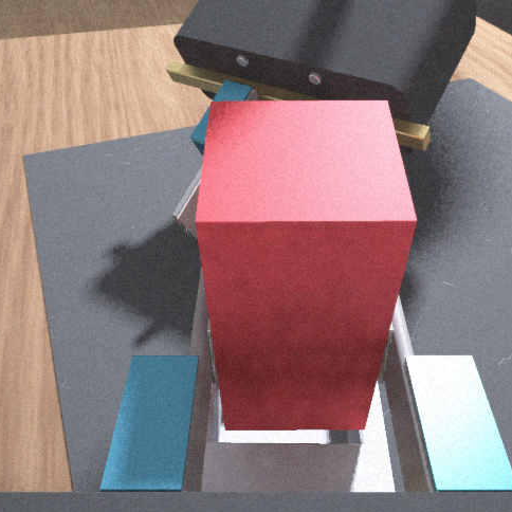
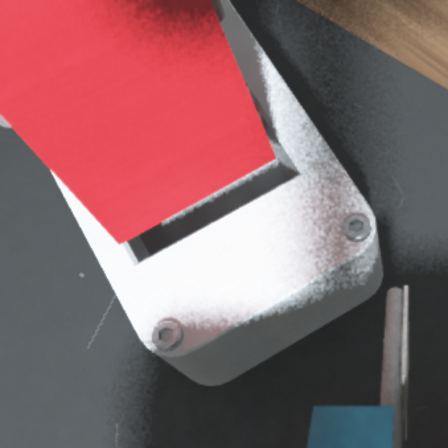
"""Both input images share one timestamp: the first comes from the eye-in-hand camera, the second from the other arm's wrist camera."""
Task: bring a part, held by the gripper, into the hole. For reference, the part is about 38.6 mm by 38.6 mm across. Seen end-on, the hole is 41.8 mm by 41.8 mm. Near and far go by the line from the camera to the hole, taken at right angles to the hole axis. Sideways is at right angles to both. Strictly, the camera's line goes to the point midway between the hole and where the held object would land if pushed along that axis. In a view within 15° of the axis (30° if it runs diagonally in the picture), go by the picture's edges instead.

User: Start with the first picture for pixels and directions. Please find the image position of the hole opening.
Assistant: [284, 381]
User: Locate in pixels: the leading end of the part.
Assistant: [293, 370]
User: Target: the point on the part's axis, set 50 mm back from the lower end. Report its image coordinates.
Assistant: [297, 254]
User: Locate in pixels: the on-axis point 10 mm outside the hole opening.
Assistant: [285, 359]
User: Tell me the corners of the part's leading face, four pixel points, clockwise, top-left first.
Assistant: [231, 319], [351, 319], [364, 430], [225, 430]
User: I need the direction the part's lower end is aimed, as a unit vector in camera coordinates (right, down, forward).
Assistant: [0.01, 0.66, 0.75]
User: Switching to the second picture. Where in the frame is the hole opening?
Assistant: [179, 147]
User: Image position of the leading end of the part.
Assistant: [164, 143]
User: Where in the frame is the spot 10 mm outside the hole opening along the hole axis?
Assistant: [164, 123]
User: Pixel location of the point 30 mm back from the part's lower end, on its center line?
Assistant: [100, 42]
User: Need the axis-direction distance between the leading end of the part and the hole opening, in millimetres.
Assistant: 4.4 mm
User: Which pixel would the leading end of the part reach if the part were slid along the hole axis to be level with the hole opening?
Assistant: [170, 154]
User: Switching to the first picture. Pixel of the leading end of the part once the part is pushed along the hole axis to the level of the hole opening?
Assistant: [292, 380]
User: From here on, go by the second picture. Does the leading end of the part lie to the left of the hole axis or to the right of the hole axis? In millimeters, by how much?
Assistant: Left, 2.4 mm
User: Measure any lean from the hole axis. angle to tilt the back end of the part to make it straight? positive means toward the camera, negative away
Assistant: +8°
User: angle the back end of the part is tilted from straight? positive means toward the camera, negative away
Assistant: -8°
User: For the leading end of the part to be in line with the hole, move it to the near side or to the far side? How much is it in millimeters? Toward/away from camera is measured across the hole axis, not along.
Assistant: Far side, 0.5 mm
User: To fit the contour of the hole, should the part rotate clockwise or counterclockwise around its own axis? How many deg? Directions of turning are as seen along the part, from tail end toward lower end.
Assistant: Clockwise, 1°
